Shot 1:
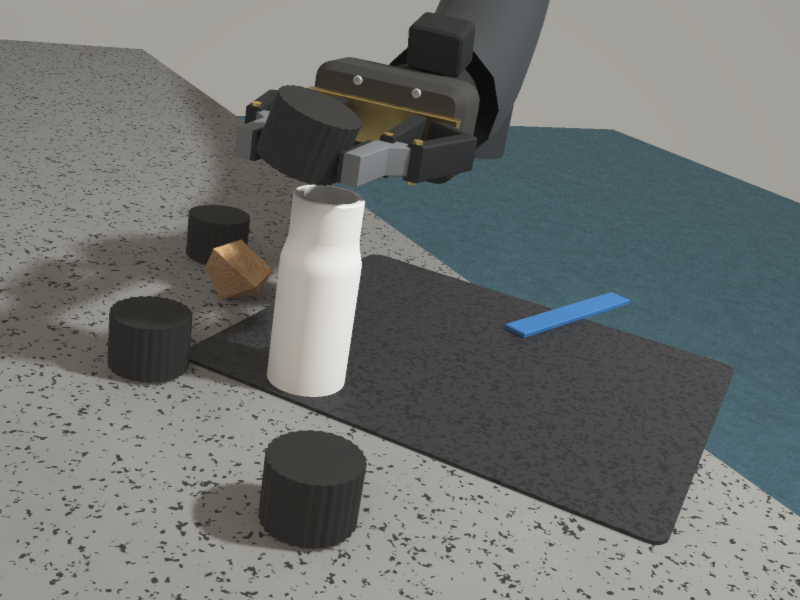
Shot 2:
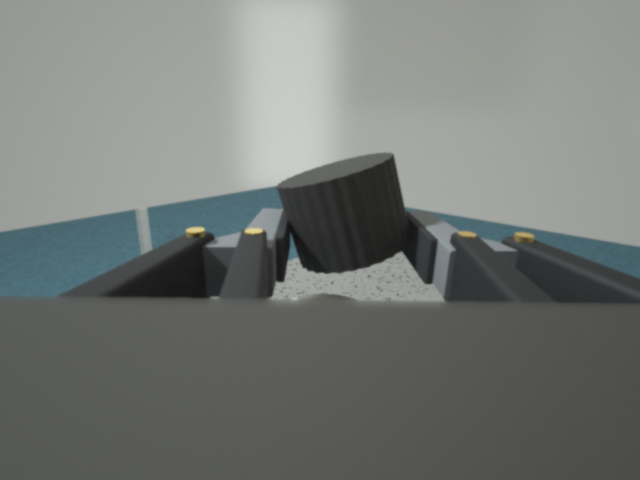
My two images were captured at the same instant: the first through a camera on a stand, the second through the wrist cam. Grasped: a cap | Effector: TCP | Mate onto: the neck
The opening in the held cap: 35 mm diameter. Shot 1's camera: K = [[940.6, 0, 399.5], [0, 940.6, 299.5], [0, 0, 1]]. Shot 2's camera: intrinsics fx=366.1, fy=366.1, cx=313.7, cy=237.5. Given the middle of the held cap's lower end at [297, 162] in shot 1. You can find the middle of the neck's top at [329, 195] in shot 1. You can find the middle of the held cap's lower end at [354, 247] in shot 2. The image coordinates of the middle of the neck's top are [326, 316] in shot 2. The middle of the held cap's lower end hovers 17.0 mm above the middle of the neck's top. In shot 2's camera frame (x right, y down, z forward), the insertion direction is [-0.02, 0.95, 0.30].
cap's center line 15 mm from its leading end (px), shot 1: [309, 133]
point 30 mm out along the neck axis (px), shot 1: [337, 133]
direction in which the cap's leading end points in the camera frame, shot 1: [-0.41, 0.80, 0.44]
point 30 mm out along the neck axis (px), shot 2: [329, 226]
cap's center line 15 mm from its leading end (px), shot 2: [343, 207]
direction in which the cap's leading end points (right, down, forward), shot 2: [0.27, 0.92, 0.29]
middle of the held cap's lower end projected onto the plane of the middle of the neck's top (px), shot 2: [351, 291]
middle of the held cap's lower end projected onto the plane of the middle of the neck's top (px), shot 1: [293, 198]

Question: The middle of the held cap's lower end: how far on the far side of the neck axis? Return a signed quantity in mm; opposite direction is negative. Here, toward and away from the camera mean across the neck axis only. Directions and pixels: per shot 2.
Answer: +19.3

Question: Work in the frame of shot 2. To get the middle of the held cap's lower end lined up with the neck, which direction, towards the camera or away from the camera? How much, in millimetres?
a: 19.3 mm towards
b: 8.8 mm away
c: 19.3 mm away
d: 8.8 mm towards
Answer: a

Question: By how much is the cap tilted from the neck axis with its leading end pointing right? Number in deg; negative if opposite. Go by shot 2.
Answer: +16.5
